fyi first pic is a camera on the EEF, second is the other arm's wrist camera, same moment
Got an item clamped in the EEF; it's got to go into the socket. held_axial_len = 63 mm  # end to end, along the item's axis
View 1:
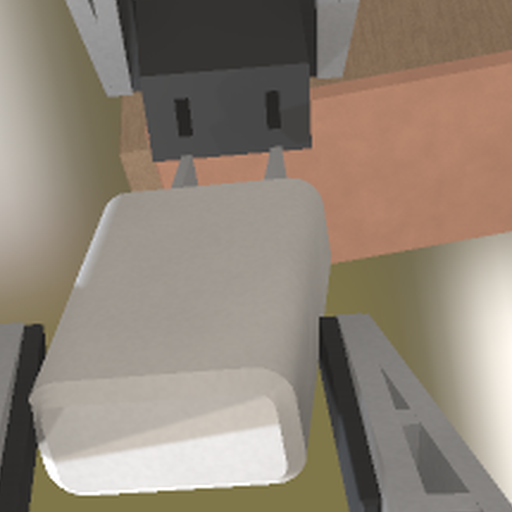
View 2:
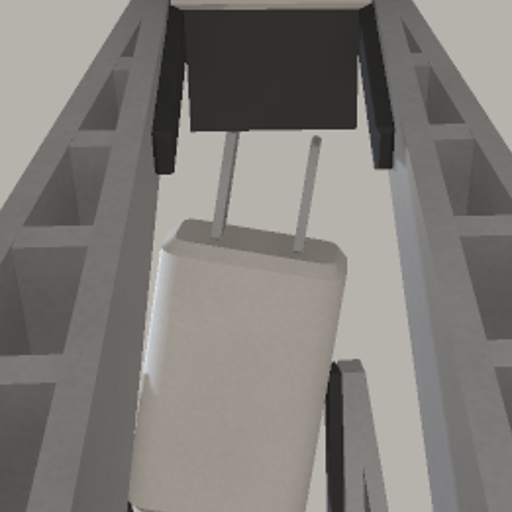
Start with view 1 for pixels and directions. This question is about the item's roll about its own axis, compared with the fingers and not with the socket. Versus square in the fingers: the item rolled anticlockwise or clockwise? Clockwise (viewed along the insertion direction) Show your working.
Across its leading end, its midline runs from (186, 175) to (285, 165)
Square in the fingers, that would run from (185, 167) to (285, 173)
So it's rolled about 10° anticlockwise
Final answer: Anticlockwise

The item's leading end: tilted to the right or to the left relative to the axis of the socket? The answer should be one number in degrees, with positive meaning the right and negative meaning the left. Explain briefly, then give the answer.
Leading end at (235, 170)
50 mm back along its center line: (183, 374)
If it were straight, that would be at (265, 456)
The difference has a component of 71.7 px to the left
At about 8.66 px/mm, that's 71.7 / 8.66 = 8.3 mm
Its tail end leans asin(8.3 / 50) = 10° that way, so its leading end points to the right
Final answer: 10

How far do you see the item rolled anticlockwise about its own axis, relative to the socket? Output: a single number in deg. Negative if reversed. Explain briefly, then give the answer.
Across its leading end, its midline runs from (186, 175) to (285, 165)
Matched to the socket, that would run from (185, 170) to (285, 171)
So it's rolled about 6° anticlockwise
Final answer: 6

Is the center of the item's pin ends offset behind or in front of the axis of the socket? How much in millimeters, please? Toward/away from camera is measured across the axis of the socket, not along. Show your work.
View 1: leading end at (235, 170), socket at (228, 114)
View 2: leading end at (275, 132), socket at (273, 105)
Let g be the gap along the axis, d the offset away from view 1's camera, and s the offset to the right in view 1
s ≈ 0.1 mm
In view 1 it looks 7.8 mm out along the axis: 0.64 g + 0.77 d = 7.8
In view 2 it looks 4.2 mm out along the axis: 0.89 g - 0.46 d = 4.2
Solving: g = 7.0 mm, d = 4.3 mm
Final answer: Behind, 4.3 mm

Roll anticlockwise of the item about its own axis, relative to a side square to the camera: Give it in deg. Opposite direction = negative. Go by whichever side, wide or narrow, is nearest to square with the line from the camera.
23

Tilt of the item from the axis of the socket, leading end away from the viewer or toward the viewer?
Away

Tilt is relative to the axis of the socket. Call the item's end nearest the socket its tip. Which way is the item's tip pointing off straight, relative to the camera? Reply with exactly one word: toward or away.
away
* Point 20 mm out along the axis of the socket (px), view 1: (239, 213)
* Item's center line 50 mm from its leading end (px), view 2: (228, 432)
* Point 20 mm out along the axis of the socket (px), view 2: (275, 219)
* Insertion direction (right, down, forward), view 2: [0.02, -0.88, -0.47]
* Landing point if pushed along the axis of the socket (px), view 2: (274, 91)
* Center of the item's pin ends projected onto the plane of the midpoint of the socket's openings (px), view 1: (232, 137)
